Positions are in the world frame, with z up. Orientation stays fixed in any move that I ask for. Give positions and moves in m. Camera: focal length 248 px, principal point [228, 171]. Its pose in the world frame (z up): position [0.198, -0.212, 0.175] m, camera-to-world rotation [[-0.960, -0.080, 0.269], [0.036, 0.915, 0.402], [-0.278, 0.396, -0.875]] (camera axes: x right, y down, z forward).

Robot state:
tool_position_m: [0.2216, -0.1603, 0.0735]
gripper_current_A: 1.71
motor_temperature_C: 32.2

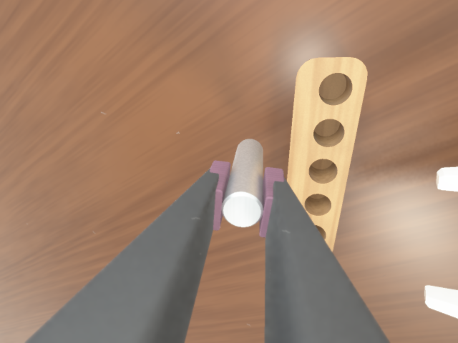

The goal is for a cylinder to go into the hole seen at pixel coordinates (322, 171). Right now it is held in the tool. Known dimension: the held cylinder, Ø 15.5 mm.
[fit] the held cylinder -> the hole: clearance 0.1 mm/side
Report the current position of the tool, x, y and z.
[0.2216, -0.1603, 0.0735]
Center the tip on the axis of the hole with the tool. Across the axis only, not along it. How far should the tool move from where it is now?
[-0.0423, 0.0114, 0.0000]
